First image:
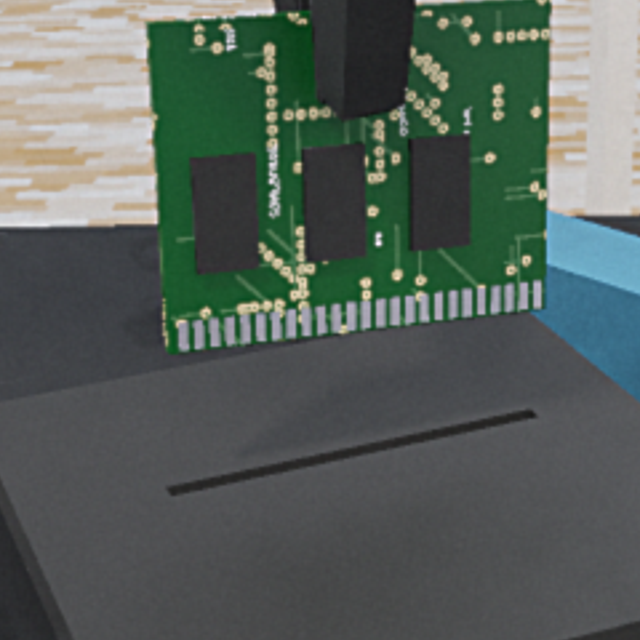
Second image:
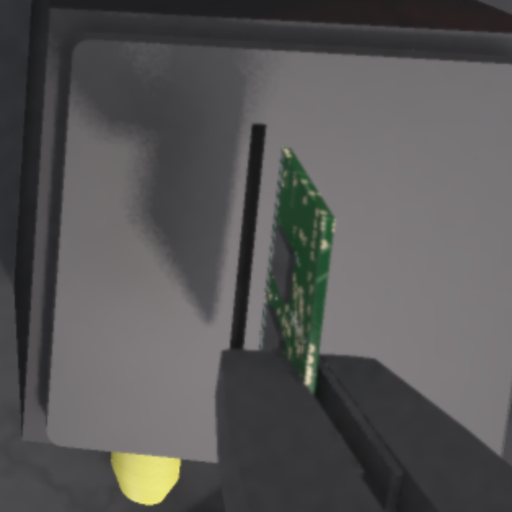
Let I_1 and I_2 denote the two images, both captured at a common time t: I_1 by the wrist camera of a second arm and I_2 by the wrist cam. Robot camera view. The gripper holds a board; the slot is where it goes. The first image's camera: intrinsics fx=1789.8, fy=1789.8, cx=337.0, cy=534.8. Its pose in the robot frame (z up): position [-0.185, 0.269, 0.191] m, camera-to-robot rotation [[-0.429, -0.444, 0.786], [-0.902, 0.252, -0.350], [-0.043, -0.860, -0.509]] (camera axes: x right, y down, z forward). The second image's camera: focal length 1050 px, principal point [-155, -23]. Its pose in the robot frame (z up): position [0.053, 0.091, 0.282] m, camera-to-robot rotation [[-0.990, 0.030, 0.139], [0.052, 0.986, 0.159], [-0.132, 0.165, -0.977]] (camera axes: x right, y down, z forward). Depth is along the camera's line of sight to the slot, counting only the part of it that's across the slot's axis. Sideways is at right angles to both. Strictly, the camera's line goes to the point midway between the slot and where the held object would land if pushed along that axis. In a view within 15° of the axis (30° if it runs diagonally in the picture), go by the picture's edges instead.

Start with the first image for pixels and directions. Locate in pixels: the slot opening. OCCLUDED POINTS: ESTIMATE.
[357, 451]
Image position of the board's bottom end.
[361, 330]
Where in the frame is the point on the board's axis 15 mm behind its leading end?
[358, 214]
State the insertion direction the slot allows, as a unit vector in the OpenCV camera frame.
[0.04, 0.86, 0.51]
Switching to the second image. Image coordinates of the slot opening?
[246, 252]
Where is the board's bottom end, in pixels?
[270, 286]
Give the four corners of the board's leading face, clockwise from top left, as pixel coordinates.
[280, 150], [290, 151], [259, 419], [250, 418]
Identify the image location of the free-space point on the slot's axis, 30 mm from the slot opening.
[289, 327]
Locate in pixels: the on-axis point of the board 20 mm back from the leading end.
[287, 333]
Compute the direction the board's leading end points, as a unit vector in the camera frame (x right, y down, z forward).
[0.25, -0.09, 0.96]
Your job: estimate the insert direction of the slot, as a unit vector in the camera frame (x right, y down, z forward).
[0.13, -0.16, 0.98]
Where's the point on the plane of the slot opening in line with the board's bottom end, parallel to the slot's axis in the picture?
[246, 246]
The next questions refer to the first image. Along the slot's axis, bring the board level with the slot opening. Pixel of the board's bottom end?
[365, 449]
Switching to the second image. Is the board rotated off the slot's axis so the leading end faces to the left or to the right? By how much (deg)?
4° right
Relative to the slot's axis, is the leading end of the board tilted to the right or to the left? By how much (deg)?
4° right
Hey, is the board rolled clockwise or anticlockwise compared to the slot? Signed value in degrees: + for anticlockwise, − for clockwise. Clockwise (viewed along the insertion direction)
-1
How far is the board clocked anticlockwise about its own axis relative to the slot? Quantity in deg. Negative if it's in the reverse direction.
-1
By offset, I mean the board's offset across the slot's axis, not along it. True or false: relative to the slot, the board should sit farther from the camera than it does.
True
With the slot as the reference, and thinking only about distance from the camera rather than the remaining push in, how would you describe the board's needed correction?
Further from the camera
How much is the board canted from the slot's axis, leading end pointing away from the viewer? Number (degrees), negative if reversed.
7
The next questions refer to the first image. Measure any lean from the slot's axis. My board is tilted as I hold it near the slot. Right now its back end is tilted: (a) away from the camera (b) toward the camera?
a
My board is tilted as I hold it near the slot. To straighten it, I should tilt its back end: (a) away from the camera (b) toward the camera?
b
